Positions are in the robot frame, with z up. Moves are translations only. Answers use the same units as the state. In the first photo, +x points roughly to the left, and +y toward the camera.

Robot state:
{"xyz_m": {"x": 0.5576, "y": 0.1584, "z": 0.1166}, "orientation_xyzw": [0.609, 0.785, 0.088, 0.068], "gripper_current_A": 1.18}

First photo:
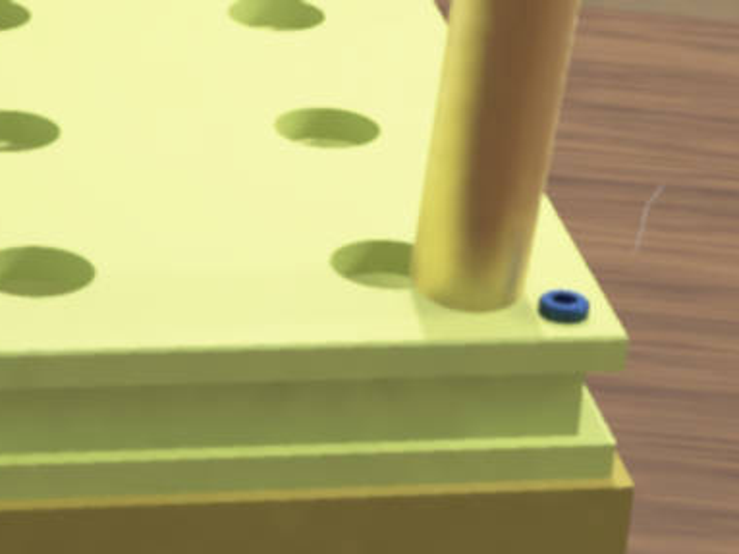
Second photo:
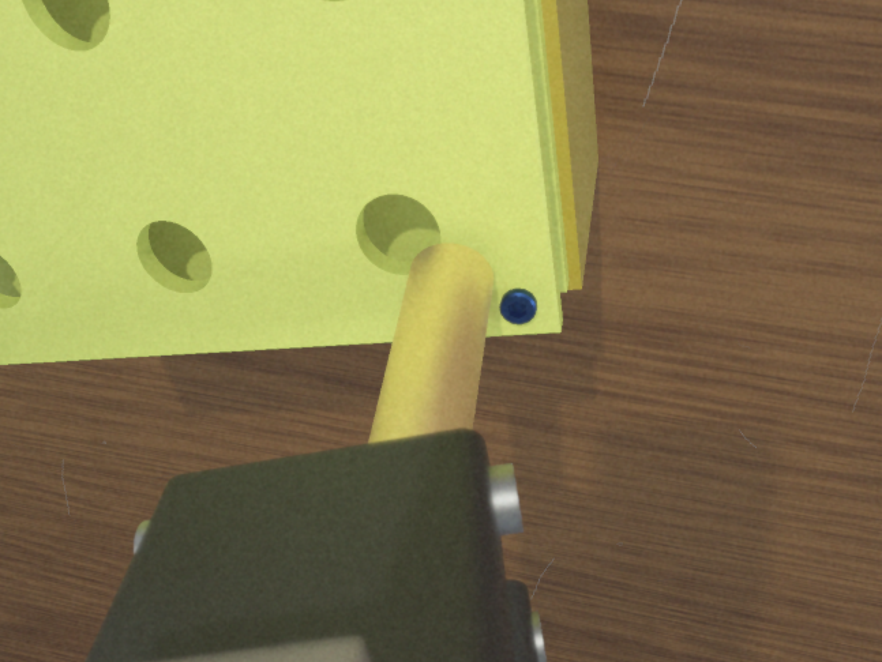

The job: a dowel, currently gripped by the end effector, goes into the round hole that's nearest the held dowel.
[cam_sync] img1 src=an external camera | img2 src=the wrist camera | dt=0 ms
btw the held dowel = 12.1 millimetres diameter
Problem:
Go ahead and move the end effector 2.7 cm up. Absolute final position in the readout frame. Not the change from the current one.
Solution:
{"x": 0.5576, "y": 0.1584, "z": 0.1436}
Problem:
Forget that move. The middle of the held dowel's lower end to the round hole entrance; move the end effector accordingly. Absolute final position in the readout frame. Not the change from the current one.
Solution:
{"x": 0.5659, "y": 0.1539, "z": 0.1152}
